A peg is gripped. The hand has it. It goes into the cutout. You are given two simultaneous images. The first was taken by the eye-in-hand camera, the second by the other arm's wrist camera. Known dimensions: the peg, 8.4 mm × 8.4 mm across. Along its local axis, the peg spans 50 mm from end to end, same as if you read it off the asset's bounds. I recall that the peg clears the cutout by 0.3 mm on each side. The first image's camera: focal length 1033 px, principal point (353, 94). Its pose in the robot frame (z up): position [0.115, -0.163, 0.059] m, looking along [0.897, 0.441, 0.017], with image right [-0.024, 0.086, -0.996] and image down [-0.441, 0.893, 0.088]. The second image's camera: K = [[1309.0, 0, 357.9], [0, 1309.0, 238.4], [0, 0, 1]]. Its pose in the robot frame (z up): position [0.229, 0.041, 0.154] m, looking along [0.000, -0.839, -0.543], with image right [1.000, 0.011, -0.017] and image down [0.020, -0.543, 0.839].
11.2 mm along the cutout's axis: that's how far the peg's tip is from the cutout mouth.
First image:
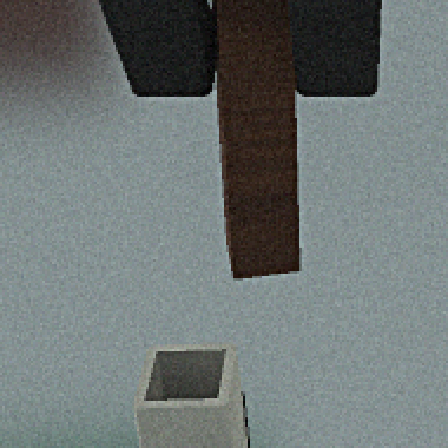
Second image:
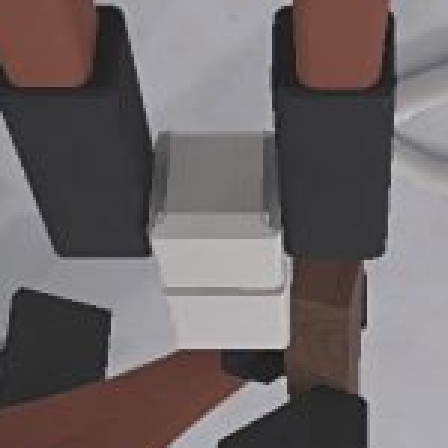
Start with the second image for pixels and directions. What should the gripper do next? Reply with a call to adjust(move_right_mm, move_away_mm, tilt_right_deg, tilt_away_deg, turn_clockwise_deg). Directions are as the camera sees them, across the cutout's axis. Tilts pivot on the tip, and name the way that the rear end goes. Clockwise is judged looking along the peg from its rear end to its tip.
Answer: adjust(-9.8, -8.8, 0, -2, 12)
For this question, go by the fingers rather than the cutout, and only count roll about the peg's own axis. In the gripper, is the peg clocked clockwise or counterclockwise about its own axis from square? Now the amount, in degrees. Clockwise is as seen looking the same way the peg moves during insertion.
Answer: 12° counterclockwise
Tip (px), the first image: (262, 256)
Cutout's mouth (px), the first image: (186, 374)
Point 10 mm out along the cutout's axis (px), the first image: (177, 310)
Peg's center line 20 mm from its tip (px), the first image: (256, 117)
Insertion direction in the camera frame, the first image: [0.04, 0.90, 0.44]
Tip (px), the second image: (321, 269)
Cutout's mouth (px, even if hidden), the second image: (234, 299)
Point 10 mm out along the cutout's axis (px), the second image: (241, 341)
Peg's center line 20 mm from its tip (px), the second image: (323, 338)
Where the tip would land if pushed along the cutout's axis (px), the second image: (320, 219)
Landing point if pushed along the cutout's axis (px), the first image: (269, 326)
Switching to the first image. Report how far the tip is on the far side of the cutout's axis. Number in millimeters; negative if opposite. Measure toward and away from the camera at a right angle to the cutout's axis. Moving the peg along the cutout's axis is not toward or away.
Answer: 6.9
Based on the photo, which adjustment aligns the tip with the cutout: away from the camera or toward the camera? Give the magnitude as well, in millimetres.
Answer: 6.9 mm toward
